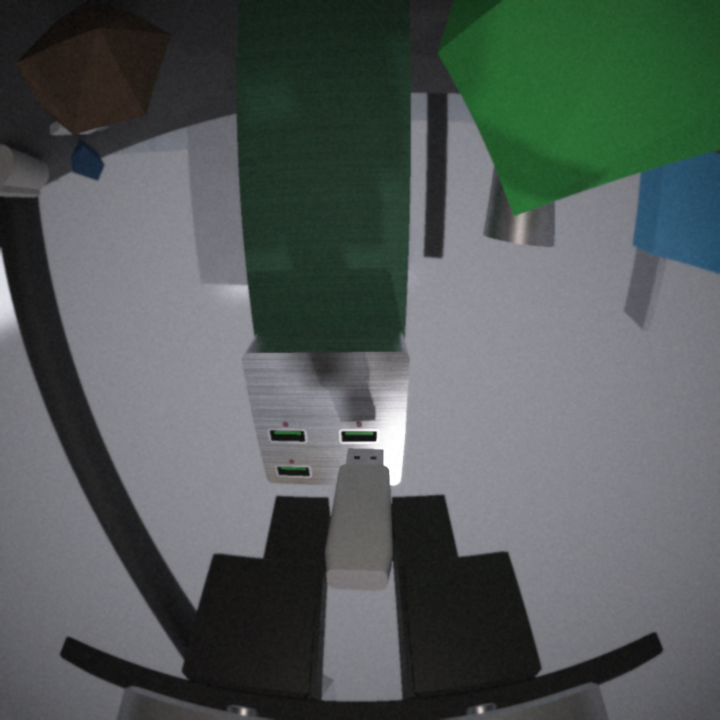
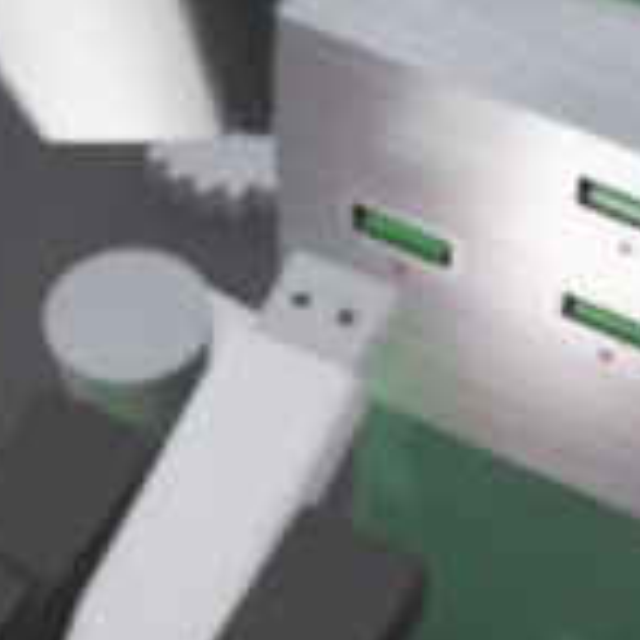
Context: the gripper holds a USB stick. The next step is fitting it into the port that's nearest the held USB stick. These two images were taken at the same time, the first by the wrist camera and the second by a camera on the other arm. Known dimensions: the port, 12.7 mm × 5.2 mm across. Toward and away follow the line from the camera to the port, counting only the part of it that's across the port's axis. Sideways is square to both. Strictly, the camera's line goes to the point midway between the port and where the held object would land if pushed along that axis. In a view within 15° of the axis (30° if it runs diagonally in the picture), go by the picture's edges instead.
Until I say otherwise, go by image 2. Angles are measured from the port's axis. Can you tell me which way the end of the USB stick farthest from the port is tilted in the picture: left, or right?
Right
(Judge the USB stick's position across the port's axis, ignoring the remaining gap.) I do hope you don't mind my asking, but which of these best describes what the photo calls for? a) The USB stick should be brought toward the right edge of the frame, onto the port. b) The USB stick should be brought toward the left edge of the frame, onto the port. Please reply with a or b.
a
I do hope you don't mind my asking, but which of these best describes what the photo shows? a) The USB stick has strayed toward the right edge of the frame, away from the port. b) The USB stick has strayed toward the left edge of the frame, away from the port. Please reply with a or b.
b
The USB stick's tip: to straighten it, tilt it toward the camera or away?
Away, by 7°.
